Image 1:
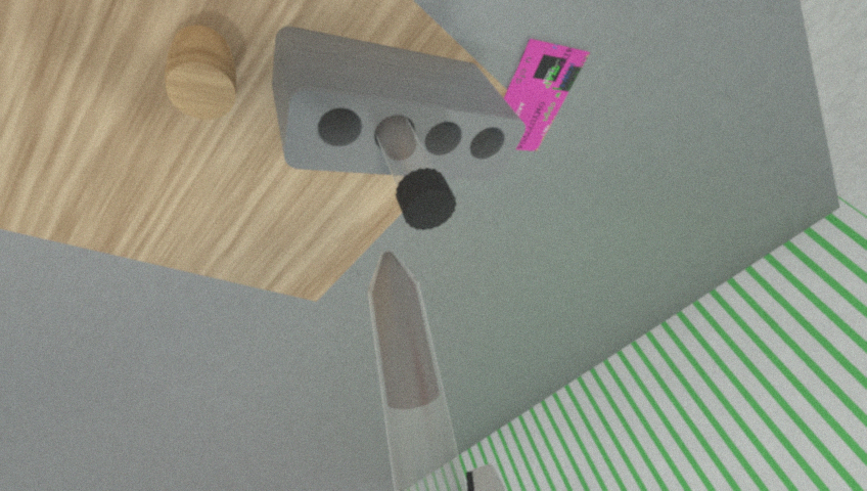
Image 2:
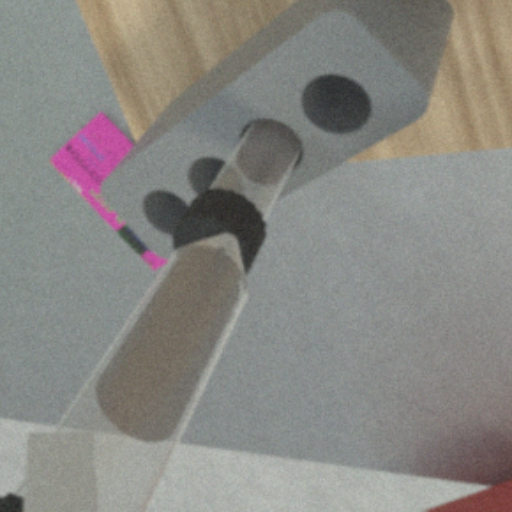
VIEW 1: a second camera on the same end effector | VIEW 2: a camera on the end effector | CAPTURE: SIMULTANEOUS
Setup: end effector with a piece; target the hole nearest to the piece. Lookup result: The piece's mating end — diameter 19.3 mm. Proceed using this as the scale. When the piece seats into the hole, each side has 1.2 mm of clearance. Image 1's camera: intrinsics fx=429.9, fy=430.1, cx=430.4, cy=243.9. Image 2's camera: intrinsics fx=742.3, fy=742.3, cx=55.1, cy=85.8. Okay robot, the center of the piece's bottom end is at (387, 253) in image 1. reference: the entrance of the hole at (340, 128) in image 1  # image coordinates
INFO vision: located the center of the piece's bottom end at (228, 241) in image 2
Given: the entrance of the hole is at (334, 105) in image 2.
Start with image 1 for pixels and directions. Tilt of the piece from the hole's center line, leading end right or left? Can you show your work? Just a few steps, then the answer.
Leading end at (387, 253)
50 mm back along its center line: (408, 371)
If it were straight, that would be at (426, 366)
The difference has a component of 18.1 px left
At about 3.1 px/mm, that's 18.1 / 3.1 = 5.8 mm
Its rear end leans asin(5.8 / 50) = 7° that way, so its leading end points right
Final answer: Right
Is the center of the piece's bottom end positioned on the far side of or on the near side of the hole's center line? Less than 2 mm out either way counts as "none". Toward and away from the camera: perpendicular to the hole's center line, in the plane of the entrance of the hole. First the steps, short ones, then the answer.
Image 1: leading end at (387, 253), hole at (340, 128)
Image 2: leading end at (228, 241), hole at (334, 105)
Let g be the gap along the axis, d the offset away from image 1's camera, and s the offset to the right in image 1
s ≈ 2.0 mm
In image 1 it looks 50.3 mm out along the axis: 0.55 g + 0.83 d - 0.01 s = 50.3
In image 2 it looks -8.4 mm across the axis (right is positive): -1.0 d - 0.01 s = -8.4
Solving: g = 78.8 mm, d = 8.4 mm
Final answer: Far side
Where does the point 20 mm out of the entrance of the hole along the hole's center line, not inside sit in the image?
(348, 152)
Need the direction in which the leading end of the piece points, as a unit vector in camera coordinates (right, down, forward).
[-0.20, -0.75, 0.63]
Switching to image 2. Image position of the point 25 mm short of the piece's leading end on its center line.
(195, 299)
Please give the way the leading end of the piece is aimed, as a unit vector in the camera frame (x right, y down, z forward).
[0.48, -0.35, 0.80]
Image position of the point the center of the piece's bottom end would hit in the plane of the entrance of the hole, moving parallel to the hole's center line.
(307, 99)
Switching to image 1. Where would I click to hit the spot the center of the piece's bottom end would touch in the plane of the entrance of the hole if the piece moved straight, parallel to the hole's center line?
(348, 141)
